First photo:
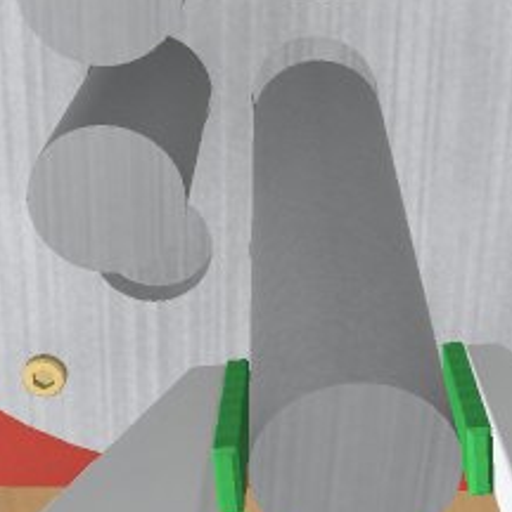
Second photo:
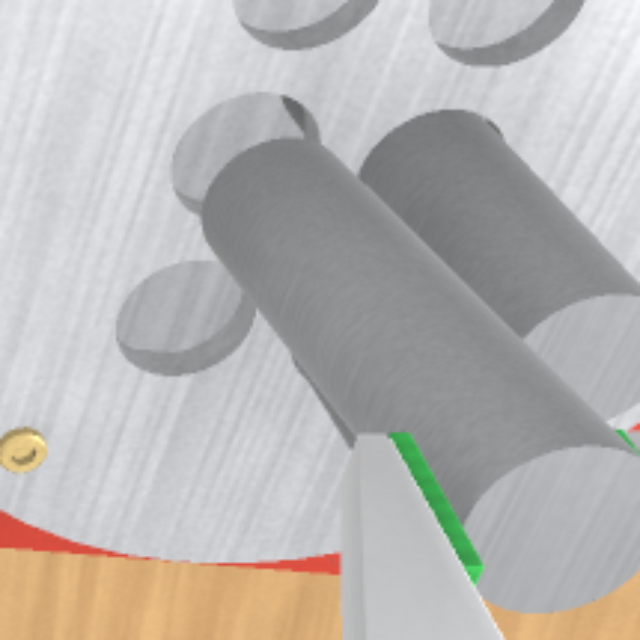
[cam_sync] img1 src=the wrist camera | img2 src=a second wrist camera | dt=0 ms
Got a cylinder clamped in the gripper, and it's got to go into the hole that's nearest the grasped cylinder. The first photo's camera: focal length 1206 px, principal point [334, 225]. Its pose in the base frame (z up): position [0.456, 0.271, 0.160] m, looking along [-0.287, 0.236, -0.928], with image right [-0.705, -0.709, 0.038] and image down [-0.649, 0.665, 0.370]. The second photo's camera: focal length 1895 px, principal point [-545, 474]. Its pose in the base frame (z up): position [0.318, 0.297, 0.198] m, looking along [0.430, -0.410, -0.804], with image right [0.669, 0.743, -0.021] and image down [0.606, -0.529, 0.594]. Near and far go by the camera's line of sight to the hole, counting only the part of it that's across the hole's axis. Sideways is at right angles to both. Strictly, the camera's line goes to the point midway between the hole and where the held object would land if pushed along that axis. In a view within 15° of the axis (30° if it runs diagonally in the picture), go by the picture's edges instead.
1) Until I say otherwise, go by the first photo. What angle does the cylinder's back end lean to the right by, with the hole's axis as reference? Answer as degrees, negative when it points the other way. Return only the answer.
0
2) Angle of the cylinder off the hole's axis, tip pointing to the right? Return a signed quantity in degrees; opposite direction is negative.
0
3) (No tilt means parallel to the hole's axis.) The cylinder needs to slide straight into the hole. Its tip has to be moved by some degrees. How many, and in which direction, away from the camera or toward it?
6 degrees, away from the camera.
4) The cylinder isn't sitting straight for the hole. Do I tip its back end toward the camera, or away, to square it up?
Toward
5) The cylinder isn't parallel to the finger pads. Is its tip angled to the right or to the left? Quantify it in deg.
1° left
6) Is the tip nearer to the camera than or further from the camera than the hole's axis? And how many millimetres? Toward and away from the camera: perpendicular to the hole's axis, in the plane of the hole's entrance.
0.1 mm nearer
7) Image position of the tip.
[317, 121]
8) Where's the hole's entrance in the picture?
[314, 98]
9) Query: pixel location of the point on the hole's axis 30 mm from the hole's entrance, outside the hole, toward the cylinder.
[322, 191]
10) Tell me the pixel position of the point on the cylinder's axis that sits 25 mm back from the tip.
[330, 233]
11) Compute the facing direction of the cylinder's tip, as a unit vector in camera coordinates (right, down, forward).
[-0.05, -0.46, 0.89]
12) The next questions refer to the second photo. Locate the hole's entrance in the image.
[245, 159]
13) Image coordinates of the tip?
[275, 205]
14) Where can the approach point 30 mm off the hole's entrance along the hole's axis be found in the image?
[357, 322]
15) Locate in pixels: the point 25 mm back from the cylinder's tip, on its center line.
[379, 324]
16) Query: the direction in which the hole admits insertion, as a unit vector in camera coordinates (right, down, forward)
[0.02, -0.59, 0.80]
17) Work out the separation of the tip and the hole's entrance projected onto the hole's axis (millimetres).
9.2
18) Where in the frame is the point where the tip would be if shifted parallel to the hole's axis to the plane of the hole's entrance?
[243, 160]
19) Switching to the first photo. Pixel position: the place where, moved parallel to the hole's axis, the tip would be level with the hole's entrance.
[315, 97]
